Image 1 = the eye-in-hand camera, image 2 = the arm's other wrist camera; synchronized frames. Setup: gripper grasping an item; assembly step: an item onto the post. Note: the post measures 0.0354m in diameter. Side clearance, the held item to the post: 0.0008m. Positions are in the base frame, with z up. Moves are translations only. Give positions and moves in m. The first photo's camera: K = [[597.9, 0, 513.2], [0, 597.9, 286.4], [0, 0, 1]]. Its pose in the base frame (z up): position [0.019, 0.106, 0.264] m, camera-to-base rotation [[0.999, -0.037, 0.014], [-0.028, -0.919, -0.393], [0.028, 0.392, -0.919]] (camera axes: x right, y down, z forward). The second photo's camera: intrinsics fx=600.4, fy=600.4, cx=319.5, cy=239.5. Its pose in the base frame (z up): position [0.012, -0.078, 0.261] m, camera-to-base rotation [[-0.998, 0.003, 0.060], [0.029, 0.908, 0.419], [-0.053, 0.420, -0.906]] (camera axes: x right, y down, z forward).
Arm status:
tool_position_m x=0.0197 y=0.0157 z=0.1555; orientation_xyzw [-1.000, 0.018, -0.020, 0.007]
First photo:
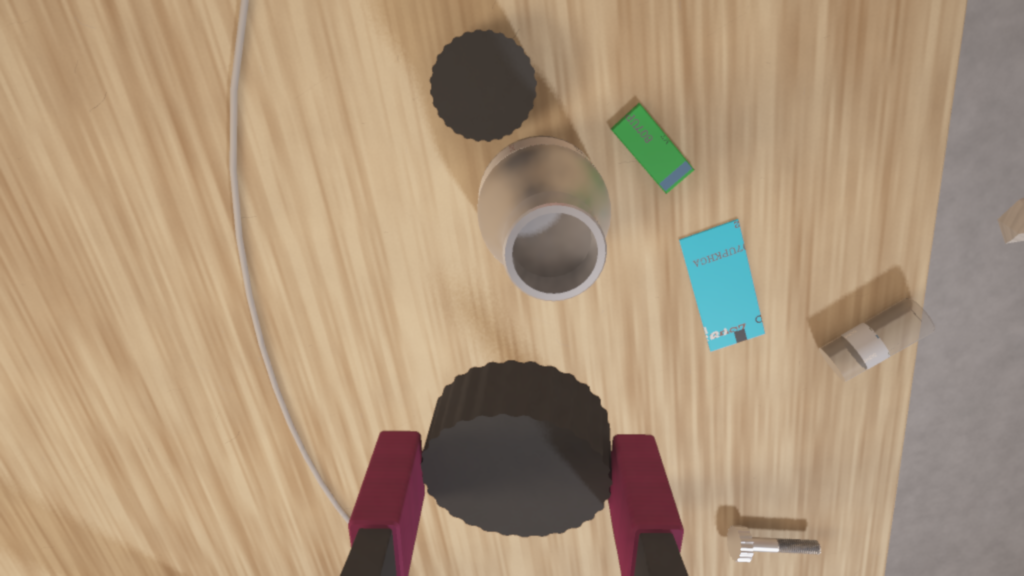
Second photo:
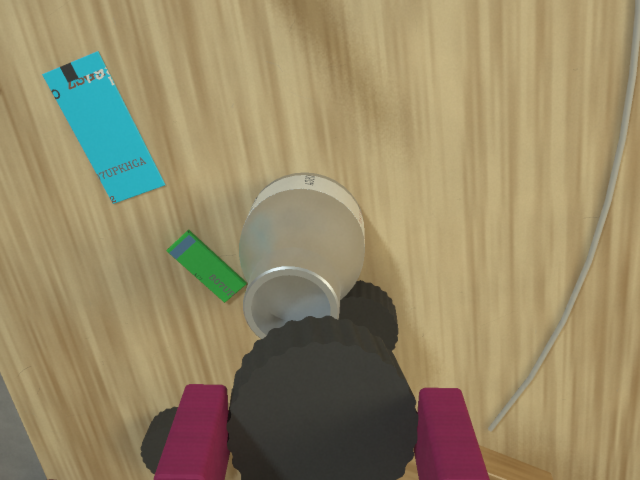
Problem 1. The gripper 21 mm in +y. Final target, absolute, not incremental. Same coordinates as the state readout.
x=0.0197 y=0.0367 z=0.1555
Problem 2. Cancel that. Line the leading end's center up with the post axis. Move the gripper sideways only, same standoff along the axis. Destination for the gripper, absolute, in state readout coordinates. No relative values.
x=0.0343 y=0.0337 z=0.1555
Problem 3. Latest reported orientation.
[-1.000, 0.018, -0.020, 0.007]
